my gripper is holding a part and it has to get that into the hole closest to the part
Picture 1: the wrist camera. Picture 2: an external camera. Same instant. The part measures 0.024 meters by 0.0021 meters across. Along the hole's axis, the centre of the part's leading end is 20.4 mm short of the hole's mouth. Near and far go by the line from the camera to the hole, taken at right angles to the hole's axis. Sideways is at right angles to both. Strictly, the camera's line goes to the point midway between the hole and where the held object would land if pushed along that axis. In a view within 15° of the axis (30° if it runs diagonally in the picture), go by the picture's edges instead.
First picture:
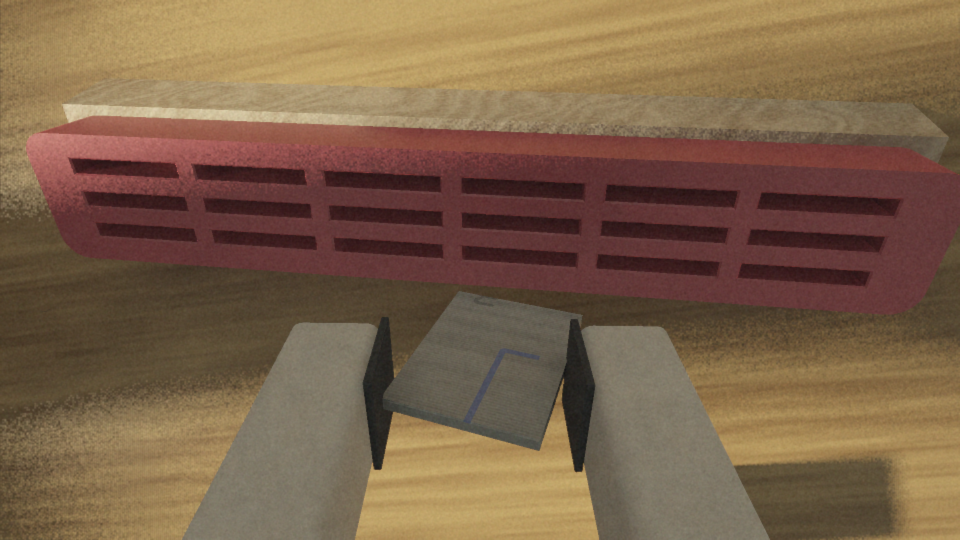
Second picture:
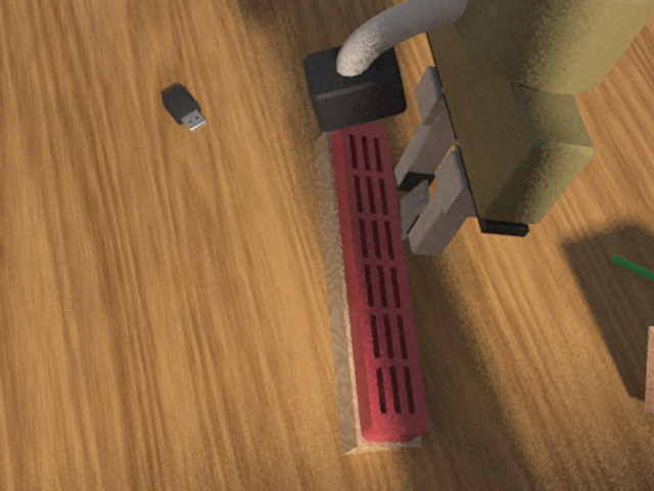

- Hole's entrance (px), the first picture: [518, 257]
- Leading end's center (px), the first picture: [518, 306]
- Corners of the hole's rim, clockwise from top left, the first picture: [461, 246], [577, 253], [575, 268], [462, 260]
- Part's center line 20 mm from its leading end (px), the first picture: [484, 371]
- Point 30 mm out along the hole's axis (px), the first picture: [506, 337]
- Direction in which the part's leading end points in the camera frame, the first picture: [0.33, -0.47, 0.82]
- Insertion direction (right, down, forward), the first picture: [0.13, -0.50, 0.86]
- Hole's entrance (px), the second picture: [389, 240]
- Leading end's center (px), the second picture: [402, 220]
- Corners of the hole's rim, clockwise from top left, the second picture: [384, 220], [389, 221], [395, 259], [389, 259]
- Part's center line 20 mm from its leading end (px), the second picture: [417, 208]
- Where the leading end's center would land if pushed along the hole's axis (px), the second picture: [388, 238]
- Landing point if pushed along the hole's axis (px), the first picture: [524, 256]
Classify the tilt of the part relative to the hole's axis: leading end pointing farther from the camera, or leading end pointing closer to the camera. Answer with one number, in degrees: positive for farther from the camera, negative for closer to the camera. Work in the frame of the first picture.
-1
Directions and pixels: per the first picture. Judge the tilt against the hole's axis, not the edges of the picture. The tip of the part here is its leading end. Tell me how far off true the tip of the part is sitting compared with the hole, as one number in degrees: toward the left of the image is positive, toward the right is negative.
-12°
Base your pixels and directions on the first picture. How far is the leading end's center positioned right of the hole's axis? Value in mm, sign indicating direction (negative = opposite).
1.4
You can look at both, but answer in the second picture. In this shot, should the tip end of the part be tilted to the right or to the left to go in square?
It should be tilted to the right.
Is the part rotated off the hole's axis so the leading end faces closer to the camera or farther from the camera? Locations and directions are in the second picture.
Farther
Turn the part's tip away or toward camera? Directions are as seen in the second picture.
toward
